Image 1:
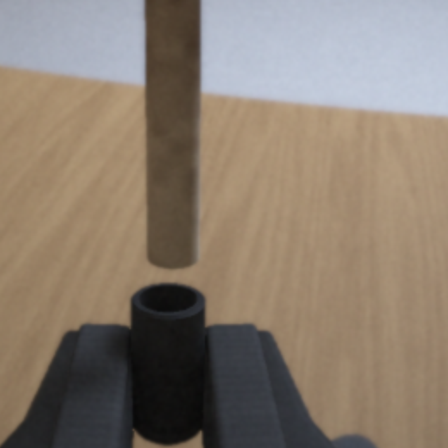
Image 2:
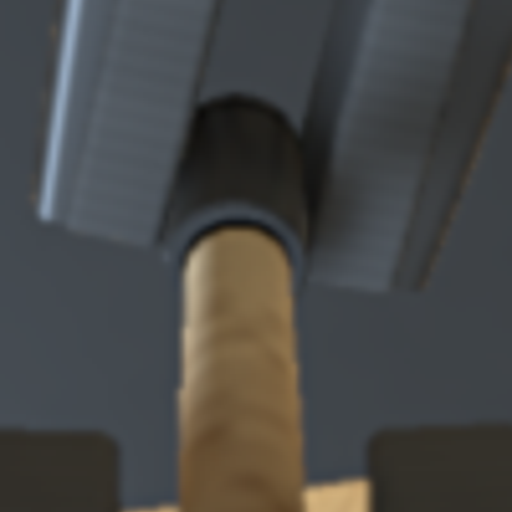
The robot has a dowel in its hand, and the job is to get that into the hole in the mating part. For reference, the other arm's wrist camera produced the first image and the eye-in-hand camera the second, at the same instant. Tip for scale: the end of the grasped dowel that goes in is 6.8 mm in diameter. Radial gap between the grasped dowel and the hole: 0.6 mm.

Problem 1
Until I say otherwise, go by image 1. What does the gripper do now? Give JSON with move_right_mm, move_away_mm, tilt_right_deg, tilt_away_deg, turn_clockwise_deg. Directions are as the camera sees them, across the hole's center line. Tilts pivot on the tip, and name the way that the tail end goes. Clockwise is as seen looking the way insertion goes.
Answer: {"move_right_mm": -0.7, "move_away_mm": 3.1, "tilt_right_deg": 0, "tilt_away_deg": 1, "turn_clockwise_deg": 0}
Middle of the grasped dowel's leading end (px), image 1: (173,257)
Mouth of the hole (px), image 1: (168,298)
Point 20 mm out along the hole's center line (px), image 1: (168,163)
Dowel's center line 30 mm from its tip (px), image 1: (172,28)
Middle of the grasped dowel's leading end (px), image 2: (238,274)
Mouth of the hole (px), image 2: (237,266)
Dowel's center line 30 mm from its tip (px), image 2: (242,496)
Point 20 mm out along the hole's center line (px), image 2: (237,397)
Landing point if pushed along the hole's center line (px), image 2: (238,228)
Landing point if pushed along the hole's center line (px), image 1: (173,309)
